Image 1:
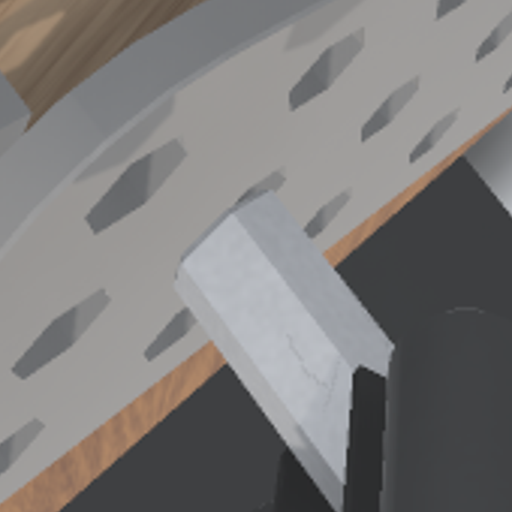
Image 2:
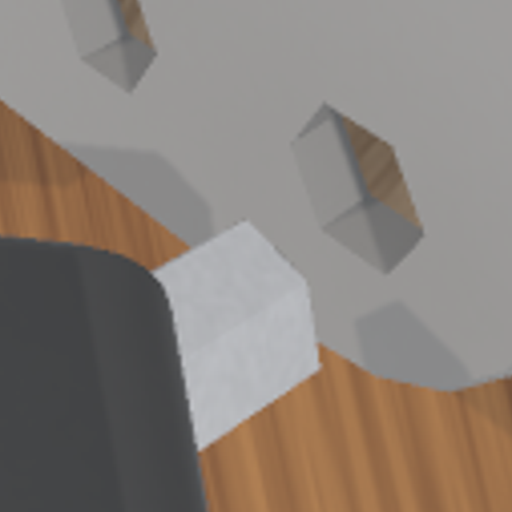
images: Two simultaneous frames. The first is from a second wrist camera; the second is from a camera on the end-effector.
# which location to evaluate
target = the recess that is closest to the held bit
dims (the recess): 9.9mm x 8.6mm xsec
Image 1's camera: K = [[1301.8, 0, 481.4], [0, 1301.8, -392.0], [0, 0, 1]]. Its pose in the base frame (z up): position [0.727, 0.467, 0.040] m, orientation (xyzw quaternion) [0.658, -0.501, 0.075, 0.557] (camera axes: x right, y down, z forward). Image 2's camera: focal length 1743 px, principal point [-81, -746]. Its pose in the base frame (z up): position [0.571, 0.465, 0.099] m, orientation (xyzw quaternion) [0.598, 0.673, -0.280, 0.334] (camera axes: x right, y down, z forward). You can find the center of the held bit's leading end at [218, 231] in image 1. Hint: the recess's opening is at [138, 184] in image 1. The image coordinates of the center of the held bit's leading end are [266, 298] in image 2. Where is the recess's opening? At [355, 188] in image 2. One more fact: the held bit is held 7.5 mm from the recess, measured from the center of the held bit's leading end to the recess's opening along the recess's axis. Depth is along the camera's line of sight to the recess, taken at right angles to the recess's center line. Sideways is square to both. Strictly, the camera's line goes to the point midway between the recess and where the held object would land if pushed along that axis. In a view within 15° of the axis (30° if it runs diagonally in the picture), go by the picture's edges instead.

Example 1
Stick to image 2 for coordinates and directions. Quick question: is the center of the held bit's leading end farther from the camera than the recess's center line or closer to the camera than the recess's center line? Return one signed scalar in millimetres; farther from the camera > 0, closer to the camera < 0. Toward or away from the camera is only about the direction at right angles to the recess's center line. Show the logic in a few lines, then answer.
Image 2: tip at [266, 298], recess at [355, 188]
Image 1: tip at [218, 231], recess at [138, 184]
Let g be the gap along the axis, d the offset away from image 2's camera, and s the offset downward in image 2
s ≈ 2.0 mm
In image 2 it looks 7.7 mm out along the axis: 0.77 g + 0.64 d - 0.01 s = 7.7
In image 1 it looks 2.2 mm across the axis (right is positive): 0.95 d - 0.32 s = 2.2
Solving: g = 7.5 mm, d = 3.0 mm
Answer: 3.0

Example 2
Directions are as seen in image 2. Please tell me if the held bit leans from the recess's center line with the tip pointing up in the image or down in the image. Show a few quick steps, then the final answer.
Tip at [266, 298]
10 mm back along its center line: [142, 376]
If it were straight, that would be at [143, 387]
The difference has a component of 9.8 px up in the image
At about 21.7 px/mm, that's 9.8 / 21.7 = 0.5 mm
Its rear end leans asin(0.5 / 10) = 3° that way, so its tip points down in the image
Answer: down

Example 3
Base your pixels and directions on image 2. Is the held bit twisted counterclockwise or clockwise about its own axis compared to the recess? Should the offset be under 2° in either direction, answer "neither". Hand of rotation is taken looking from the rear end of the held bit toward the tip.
clockwise
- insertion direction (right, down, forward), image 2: [0.79, -0.12, 0.61]
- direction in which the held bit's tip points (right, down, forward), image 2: [0.79, -0.06, 0.60]
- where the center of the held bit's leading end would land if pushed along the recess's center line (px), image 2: [349, 239]
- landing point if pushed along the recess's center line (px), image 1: [156, 153]
